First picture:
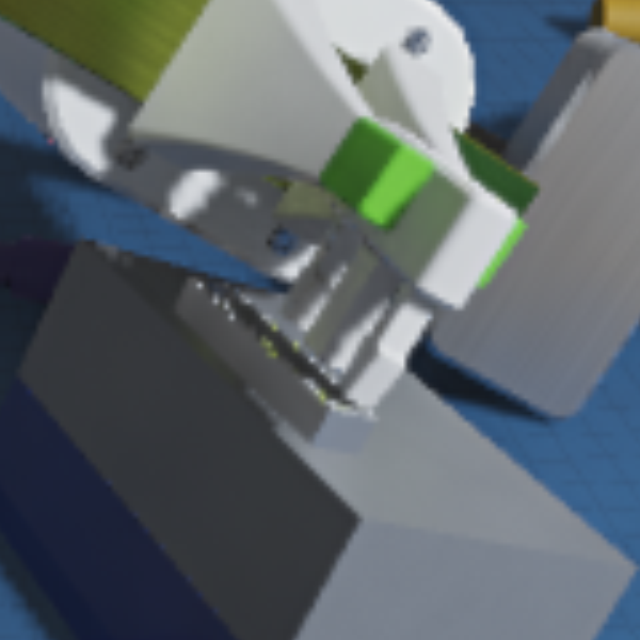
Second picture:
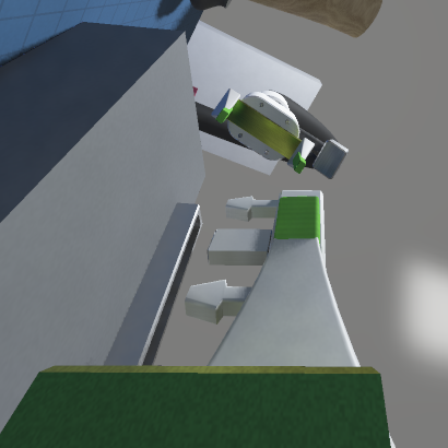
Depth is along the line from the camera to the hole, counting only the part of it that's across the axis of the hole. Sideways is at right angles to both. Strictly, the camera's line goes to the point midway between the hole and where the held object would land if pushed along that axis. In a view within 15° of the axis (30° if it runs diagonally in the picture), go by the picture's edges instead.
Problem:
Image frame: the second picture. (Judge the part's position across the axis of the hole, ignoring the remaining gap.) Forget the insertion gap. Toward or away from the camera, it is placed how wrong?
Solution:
Too far away from the camera
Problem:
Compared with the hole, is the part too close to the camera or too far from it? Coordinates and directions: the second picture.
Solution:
Too far
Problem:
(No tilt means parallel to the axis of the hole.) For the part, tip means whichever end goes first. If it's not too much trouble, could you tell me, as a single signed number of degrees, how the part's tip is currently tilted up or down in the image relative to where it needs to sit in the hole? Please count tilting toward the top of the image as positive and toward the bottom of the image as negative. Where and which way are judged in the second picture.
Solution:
-2°
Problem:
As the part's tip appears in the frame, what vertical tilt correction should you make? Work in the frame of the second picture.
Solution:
Tip tilted up
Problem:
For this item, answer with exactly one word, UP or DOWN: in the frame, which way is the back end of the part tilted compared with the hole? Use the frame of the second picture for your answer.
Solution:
UP
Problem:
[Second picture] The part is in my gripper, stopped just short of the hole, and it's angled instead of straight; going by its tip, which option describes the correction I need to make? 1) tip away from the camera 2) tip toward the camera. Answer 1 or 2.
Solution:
2
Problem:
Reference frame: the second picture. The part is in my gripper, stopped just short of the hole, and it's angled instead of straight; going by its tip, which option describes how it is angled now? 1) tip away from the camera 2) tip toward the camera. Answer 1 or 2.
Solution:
1
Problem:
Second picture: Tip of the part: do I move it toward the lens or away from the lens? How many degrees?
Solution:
Toward the lens, 5°
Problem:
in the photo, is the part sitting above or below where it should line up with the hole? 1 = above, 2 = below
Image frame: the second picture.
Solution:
1
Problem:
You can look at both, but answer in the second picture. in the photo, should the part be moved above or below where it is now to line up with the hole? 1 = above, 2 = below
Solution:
2
